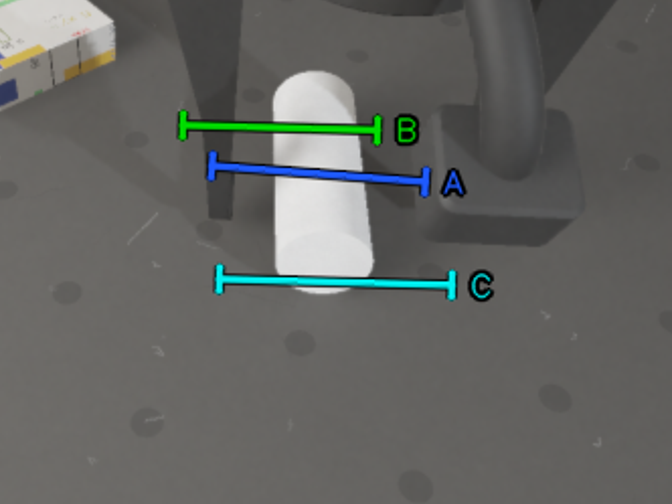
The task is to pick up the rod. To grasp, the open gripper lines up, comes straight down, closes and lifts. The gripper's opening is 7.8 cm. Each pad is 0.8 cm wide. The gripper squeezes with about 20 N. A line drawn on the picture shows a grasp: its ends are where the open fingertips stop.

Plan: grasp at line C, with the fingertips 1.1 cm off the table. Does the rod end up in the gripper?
No.
